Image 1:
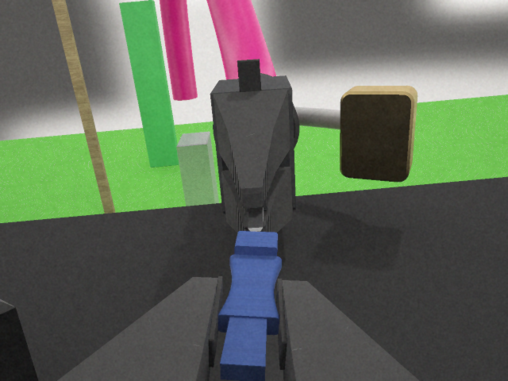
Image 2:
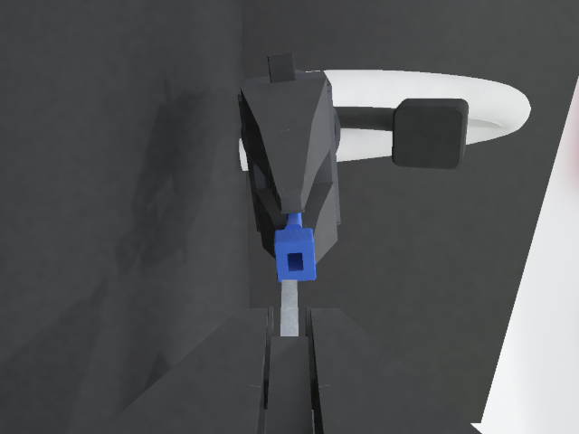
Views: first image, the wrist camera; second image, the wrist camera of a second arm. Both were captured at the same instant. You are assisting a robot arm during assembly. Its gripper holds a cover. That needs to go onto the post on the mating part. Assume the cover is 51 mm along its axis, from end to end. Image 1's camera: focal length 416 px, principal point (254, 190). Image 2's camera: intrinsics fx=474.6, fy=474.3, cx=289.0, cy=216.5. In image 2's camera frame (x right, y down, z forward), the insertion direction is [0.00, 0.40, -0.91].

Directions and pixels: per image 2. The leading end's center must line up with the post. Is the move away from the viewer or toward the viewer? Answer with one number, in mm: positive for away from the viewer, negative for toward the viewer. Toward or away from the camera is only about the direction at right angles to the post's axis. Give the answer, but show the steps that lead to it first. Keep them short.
Image 2: leading end at (295, 262), post at (289, 286)
Image 1: leading end at (257, 246), post at (255, 234)
Let g be the gap along the axis, d the offset away from image 2's camera, and s the offset to the right in image 2
s ≈ 1.7 mm
In image 2 it looks 6.9 mm out along the axis: 0.53 g - 0.85 d + 0.01 s = 6.9
In image 1 it looks 0.6 mm across the axis (right is positive): -1.0 d - 0.07 s = 0.6
Solving: g = 11.8 mm, d = -0.7 mm
Answer: 0.7

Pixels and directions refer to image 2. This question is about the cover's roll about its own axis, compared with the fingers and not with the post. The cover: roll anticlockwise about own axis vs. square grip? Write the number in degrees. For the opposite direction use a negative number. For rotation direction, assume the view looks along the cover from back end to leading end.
1

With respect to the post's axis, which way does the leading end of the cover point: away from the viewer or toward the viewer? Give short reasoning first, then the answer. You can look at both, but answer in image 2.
Leading end at (295, 262)
30 mm back along its center line: (294, 223)
If it were straight, that would be at (294, 219)
The difference has a component of 4.4 px away from the viewer
At about 2.65 px/mm, that's 4.4 / 2.65 = 1.7 mm
Its back end leans asin(1.7 / 30) = 3° that way, so its leading end points toward the viewer
Answer: Toward

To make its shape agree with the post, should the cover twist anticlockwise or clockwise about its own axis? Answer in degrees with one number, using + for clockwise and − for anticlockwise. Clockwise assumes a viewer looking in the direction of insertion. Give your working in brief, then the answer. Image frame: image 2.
Across its leading end, its midline runs from (275, 263) to (315, 260)
Matched to the post, that would run from (275, 262) to (315, 262)
So it's rolled about 4° clockwise
Answer: -4
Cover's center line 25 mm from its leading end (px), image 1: (251, 294)
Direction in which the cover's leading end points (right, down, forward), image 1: [0.07, -0.39, 0.92]
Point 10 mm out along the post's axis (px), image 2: (289, 267)
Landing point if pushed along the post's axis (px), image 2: (295, 283)
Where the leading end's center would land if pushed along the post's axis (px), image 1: (257, 229)
